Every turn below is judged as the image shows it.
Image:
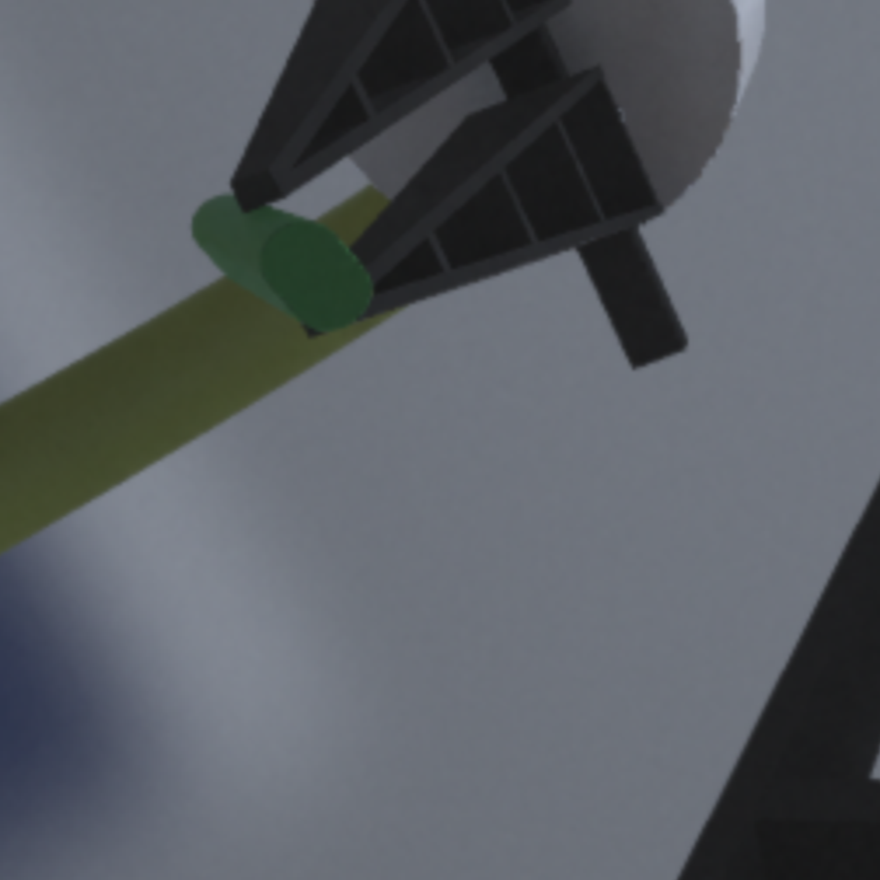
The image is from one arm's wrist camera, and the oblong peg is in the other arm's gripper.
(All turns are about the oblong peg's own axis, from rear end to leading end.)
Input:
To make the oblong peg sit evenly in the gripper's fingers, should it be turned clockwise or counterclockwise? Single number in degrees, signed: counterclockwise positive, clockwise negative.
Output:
-13

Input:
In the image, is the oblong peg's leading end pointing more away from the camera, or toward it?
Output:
Toward
